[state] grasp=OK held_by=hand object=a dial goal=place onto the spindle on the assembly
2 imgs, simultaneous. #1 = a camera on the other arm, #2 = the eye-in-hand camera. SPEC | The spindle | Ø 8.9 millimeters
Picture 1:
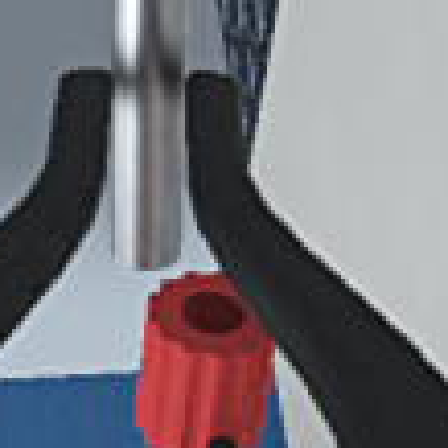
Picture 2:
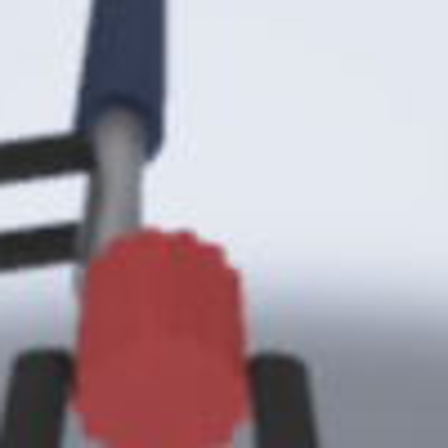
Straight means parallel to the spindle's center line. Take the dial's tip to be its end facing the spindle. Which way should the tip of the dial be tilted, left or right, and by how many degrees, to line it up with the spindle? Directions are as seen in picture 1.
Left, 4 degrees

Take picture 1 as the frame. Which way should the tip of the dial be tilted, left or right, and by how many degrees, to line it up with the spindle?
Left, 4 degrees

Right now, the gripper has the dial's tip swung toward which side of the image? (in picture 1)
Right

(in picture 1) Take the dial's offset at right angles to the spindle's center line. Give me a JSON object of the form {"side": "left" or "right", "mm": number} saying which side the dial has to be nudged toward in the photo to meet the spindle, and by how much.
{"side": "left", "mm": 9.0}

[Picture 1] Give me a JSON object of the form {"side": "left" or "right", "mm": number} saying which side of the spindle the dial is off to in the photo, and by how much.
{"side": "right", "mm": 9.0}

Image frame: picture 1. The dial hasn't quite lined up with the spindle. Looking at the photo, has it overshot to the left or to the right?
It has overshot to the right.

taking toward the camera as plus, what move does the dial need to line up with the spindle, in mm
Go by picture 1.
+9.1 mm

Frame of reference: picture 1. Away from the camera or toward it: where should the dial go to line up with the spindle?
Toward it
